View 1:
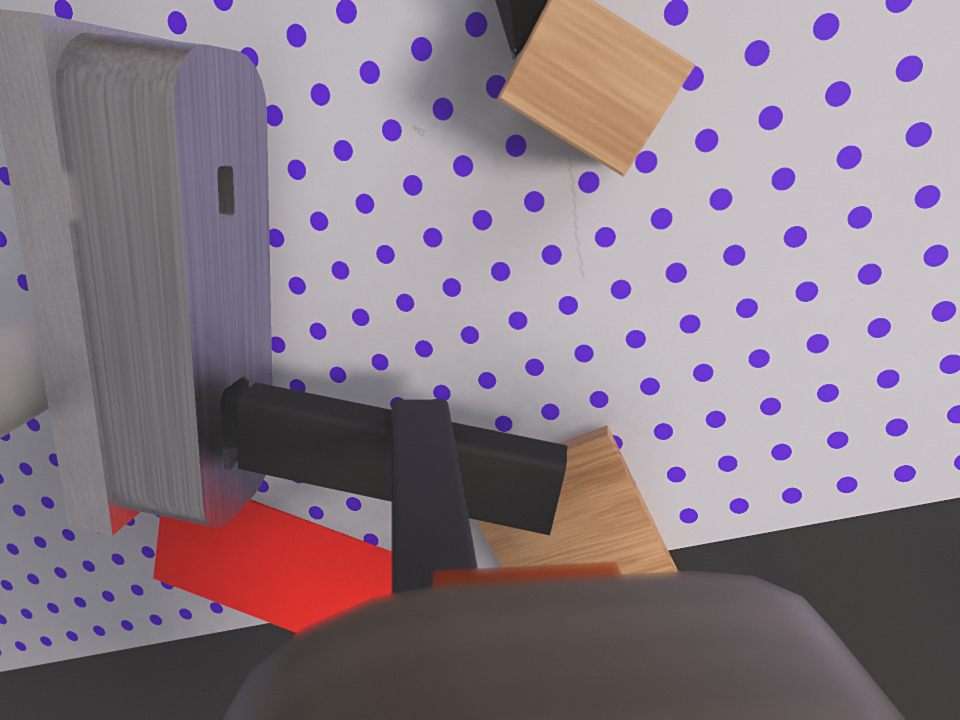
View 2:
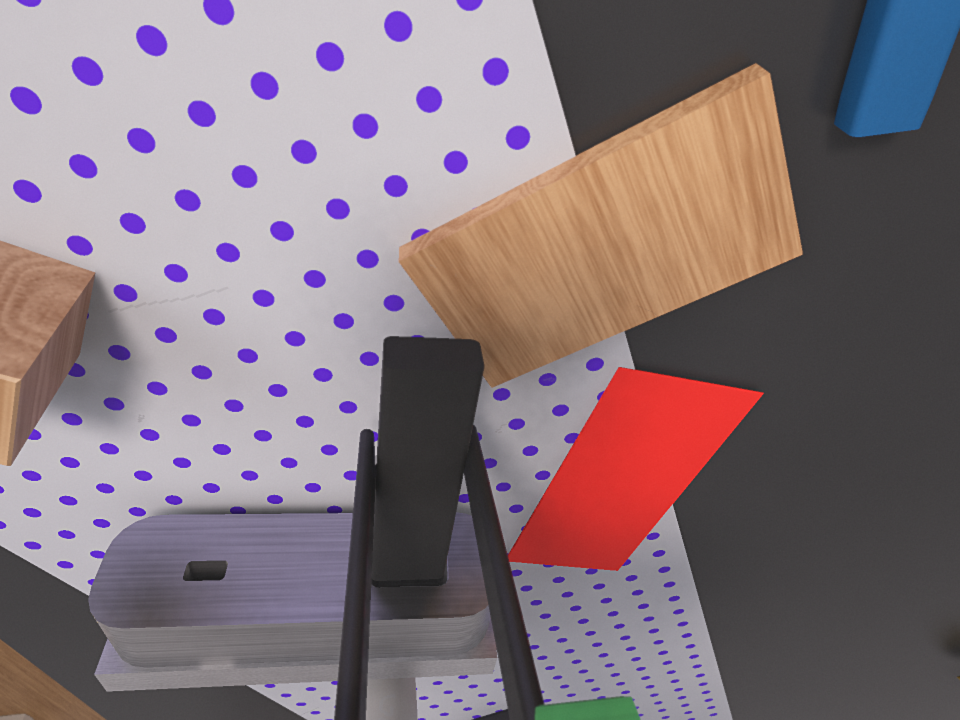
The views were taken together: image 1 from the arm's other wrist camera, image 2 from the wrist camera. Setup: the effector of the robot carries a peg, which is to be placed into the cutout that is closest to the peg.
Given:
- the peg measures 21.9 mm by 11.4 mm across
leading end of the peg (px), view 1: x=248, y=425
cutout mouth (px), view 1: x=236, y=423
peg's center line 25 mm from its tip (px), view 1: x=339, y=444
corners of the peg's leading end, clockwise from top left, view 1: x=236, y=399, x=258, y=379, x=258, y=449, x=237, y=472
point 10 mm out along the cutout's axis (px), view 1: x=272, y=430
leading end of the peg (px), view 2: x=407, y=562
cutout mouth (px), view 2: x=409, y=566
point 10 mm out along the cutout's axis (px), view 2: x=410, y=548
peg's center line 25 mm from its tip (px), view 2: x=413, y=512
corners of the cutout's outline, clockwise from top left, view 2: x=371, y=548, x=446, y=547, x=447, y=584, x=369, y=586
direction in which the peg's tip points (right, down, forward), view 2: [-0.15, 0.77, 0.62]
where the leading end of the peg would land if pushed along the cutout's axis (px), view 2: x=407, y=569
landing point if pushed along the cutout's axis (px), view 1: x=234, y=423

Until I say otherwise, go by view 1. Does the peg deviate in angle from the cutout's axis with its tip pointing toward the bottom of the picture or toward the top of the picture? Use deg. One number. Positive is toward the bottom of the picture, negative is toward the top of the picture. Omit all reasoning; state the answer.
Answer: -1

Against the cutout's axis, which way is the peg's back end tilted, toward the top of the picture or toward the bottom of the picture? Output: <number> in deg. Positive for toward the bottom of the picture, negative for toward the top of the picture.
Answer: 1

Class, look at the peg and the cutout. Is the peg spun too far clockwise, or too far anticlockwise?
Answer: anticlockwise

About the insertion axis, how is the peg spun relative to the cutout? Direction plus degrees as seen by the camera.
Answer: CCW 2°

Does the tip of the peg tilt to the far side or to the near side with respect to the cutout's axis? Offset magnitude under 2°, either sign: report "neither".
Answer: near side

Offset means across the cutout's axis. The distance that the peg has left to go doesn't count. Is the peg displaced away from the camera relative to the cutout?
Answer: No

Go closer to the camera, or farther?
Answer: Farther.

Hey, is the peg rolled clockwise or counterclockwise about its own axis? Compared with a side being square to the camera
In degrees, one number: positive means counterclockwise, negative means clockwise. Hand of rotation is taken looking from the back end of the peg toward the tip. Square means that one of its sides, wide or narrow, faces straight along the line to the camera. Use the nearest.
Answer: 35
